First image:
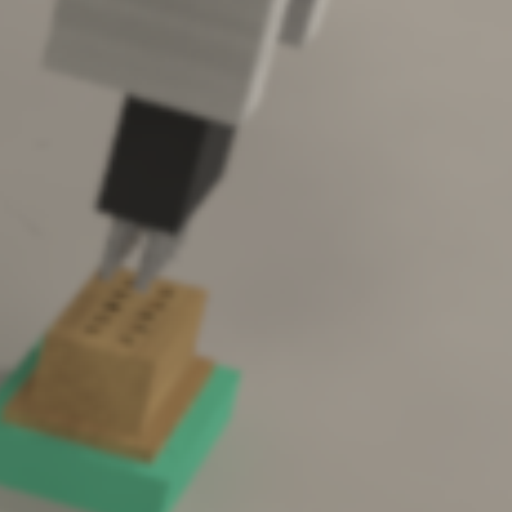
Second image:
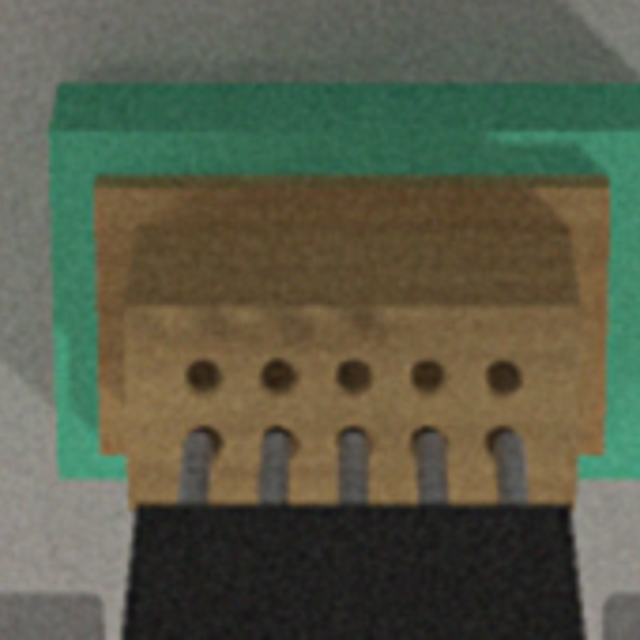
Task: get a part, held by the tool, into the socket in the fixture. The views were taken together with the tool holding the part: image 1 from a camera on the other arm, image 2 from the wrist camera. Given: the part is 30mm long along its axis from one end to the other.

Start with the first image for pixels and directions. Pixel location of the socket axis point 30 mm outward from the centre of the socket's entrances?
[193, 18]
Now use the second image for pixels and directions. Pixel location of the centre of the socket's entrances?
[352, 410]
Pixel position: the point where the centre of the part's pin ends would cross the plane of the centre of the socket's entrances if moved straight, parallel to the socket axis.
[353, 413]
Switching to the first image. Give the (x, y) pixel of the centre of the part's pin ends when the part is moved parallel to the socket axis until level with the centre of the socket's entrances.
[129, 311]
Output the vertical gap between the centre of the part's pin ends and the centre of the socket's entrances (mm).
5.4
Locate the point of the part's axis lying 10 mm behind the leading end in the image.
[167, 165]
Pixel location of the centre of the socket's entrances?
[128, 311]
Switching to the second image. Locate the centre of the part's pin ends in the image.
[353, 478]
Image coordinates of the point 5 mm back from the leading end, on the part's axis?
[353, 549]
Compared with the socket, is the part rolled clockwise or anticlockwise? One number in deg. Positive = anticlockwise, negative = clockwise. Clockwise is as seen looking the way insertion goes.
0
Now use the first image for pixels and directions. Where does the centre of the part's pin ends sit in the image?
[141, 260]
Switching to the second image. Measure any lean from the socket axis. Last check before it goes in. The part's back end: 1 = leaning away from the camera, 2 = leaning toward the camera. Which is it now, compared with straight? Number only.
1
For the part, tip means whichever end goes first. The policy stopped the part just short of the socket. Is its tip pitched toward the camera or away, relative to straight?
Its tip is pitched toward the camera.
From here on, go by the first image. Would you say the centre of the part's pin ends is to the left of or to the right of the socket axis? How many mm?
0.1 mm right
